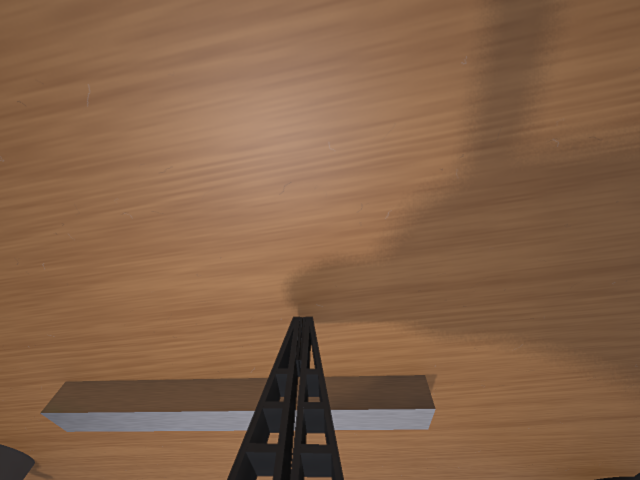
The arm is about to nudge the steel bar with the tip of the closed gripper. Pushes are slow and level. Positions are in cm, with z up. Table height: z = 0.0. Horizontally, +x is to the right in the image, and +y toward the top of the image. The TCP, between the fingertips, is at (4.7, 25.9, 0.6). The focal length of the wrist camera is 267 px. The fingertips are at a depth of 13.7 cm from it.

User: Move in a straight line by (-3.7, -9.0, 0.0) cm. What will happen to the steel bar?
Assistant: It slides, and turns clockwise by about 10° (seen from above).

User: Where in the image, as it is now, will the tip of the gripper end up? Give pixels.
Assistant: (255, 406)

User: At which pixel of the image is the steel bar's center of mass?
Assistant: (239, 404)

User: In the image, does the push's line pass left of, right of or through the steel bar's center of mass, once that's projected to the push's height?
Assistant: Right of it
